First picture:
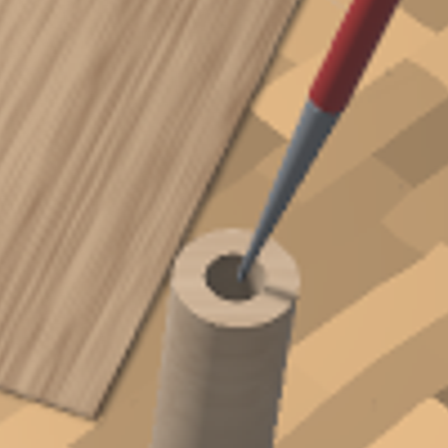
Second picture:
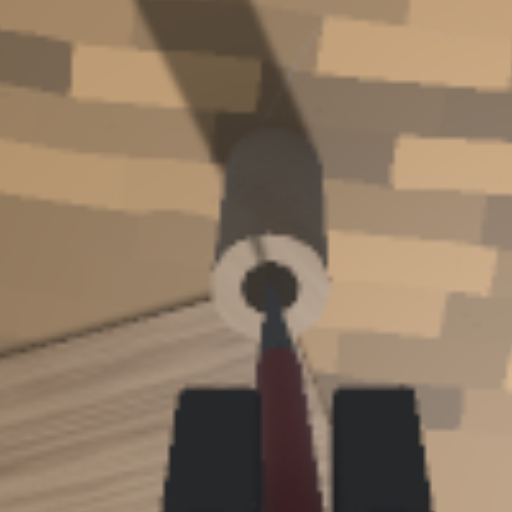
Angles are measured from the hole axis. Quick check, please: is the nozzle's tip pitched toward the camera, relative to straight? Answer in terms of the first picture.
No

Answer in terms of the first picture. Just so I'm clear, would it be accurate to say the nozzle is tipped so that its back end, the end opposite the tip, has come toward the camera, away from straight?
Yes

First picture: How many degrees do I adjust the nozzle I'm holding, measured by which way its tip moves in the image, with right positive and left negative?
10°

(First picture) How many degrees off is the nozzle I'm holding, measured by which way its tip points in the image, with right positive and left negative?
-10°

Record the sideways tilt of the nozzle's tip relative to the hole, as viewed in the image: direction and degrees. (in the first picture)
Left, 10°
